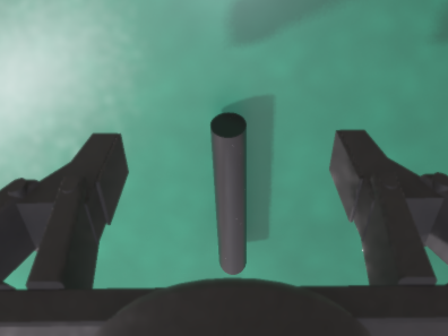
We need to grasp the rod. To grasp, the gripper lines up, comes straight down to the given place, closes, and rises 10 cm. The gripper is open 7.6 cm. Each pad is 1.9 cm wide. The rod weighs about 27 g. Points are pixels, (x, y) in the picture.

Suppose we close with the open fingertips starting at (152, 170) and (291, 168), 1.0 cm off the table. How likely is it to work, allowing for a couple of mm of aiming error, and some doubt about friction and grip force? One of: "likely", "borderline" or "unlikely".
borderline
